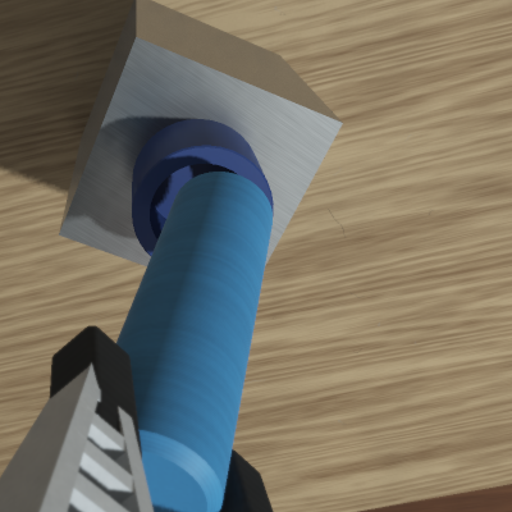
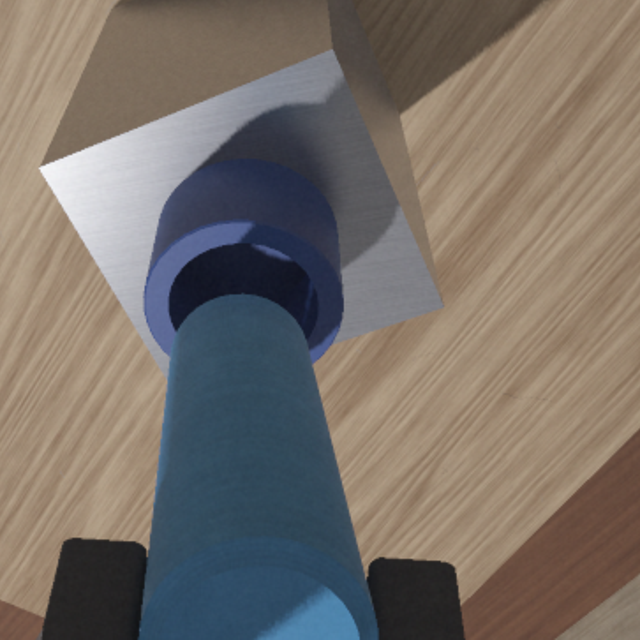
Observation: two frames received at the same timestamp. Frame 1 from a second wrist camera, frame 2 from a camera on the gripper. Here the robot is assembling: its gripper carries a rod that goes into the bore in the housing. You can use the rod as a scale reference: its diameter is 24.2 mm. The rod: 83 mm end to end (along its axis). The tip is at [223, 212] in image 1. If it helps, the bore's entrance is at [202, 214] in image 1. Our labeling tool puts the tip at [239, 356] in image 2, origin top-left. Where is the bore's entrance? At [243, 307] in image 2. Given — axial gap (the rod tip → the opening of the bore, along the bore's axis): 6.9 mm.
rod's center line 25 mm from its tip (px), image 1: [205, 271]
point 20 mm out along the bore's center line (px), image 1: [210, 248]
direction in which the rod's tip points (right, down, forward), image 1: [0.24, -0.56, 0.79]
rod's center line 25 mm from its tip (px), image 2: [243, 415]
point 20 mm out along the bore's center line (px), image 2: [238, 378]
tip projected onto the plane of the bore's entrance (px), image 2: [240, 333]
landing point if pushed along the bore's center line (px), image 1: [220, 201]
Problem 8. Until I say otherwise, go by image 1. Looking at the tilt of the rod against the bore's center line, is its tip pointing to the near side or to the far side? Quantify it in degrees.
5° to the near side
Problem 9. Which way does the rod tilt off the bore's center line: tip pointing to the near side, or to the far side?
near side
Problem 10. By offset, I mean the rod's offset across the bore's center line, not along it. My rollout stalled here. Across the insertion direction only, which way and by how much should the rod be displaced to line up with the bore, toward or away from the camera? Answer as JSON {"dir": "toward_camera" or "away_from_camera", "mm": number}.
{"dir": "away_from_camera", "mm": 2.3}
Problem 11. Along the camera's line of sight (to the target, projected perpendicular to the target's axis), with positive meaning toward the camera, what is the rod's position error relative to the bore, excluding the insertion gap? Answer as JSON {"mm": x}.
{"mm": 2.3}
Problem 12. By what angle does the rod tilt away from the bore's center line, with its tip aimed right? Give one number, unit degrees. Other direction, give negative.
16
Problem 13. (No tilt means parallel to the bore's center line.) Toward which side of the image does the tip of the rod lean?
Right
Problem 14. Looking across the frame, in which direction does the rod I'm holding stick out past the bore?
To the right.
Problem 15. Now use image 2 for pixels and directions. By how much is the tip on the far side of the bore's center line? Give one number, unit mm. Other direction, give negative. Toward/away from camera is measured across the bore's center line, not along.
5.5
